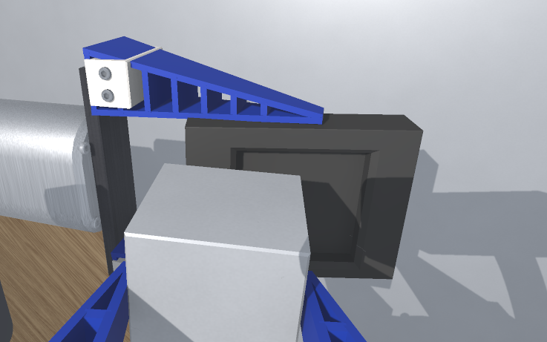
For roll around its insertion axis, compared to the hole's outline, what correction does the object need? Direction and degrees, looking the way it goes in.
Counterclockwise 2°
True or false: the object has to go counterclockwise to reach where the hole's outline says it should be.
True.
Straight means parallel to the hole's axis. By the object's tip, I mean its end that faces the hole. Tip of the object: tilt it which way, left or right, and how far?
6° to the left
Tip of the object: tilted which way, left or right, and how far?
6° to the right
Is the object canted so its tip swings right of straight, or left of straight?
Right
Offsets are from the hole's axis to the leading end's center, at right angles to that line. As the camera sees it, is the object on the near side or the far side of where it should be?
the near side
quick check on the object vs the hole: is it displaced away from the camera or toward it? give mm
toward the camera, 9.8 mm
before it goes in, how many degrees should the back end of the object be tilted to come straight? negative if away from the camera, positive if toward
-2°
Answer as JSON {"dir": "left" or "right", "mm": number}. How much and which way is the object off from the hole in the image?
{"dir": "left", "mm": 24.3}
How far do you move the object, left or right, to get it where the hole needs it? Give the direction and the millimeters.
24.3 mm right
